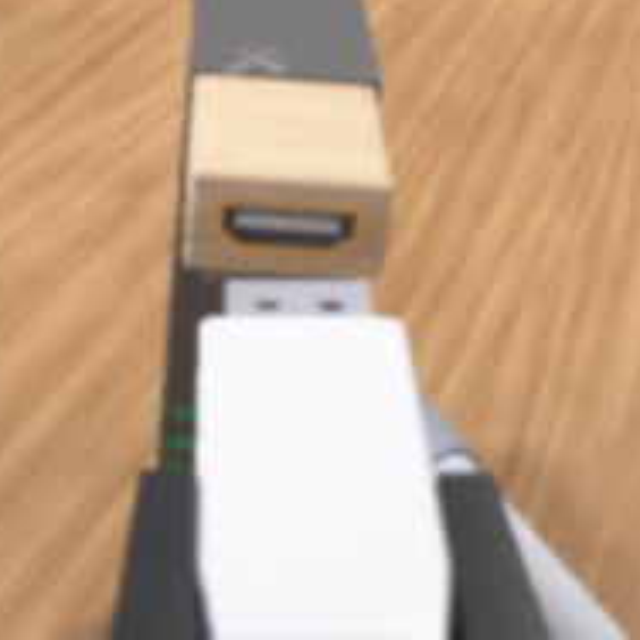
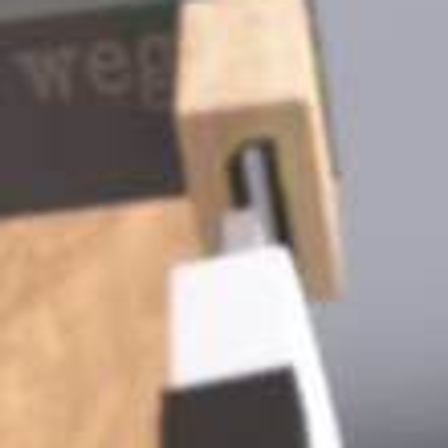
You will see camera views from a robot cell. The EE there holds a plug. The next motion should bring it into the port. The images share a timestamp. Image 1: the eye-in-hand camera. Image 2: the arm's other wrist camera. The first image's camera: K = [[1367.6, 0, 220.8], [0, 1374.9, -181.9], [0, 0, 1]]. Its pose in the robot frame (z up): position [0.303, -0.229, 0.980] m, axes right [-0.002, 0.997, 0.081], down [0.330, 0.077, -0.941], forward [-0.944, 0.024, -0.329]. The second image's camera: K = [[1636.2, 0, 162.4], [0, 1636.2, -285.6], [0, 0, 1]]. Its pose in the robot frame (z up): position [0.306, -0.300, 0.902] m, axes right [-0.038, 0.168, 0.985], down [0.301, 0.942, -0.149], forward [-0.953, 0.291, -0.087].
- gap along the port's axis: 9.5 mm
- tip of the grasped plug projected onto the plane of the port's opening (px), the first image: (292, 239)
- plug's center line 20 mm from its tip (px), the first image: (308, 443)
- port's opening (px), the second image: (260, 207)
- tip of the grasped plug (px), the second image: (247, 282)
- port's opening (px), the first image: (288, 228)
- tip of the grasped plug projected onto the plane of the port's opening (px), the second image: (246, 214)
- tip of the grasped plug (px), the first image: (296, 298)
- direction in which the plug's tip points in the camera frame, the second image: [0.00, -0.29, 0.96]

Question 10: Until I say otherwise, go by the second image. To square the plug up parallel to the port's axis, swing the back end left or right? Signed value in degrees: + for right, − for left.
-2
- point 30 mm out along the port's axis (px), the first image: (303, 441)

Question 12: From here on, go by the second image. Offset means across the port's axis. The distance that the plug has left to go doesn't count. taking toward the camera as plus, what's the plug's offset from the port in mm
-0.7 mm

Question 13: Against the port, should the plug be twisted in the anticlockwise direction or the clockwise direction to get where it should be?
clockwise

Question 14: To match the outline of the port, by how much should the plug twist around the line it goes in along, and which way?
Clockwise, 4°.
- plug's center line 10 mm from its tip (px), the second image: (253, 361)
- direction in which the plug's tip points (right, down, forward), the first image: [0.00, -0.29, 0.96]
